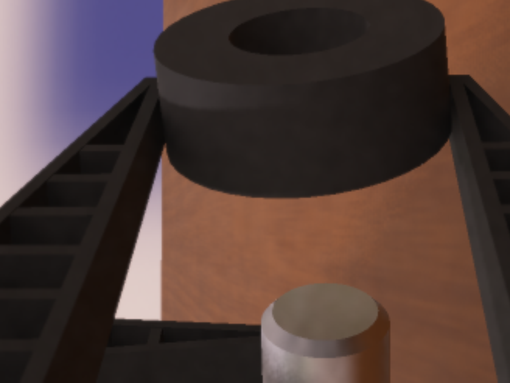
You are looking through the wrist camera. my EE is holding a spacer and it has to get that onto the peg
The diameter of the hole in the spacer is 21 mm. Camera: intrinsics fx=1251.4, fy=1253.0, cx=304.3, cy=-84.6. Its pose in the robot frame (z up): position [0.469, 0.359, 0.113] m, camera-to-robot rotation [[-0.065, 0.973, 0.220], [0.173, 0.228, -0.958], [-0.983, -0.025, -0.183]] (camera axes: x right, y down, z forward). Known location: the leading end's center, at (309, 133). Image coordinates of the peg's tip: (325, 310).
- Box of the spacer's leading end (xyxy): [167, 80, 452, 199]
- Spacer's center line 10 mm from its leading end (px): (303, 71)

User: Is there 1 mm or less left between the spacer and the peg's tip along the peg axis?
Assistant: No
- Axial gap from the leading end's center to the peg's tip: 31 mm
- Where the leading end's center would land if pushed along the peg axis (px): (312, 314)

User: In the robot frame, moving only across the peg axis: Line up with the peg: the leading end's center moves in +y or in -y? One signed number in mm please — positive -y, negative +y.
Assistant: 1

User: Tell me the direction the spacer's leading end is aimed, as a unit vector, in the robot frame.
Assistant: [0.99, 0.01, -0.16]

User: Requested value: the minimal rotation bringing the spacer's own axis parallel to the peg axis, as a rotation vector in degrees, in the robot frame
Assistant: [0, -4, -1]

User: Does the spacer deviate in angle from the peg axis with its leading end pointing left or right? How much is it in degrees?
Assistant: 4° right

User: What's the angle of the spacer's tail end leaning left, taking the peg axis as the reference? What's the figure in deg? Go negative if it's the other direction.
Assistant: 4

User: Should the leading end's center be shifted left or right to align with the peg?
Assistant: Right

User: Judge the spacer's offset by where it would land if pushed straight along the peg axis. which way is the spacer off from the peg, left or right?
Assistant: left

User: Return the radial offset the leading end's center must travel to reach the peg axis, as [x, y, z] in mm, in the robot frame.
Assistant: [-0.2, -0.7, -2.2]

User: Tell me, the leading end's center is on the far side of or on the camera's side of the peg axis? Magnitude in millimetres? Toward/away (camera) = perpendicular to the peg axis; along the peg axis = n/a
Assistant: 1 mm to the camera's side

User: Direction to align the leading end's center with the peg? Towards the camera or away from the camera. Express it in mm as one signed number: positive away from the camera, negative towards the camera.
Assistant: 1
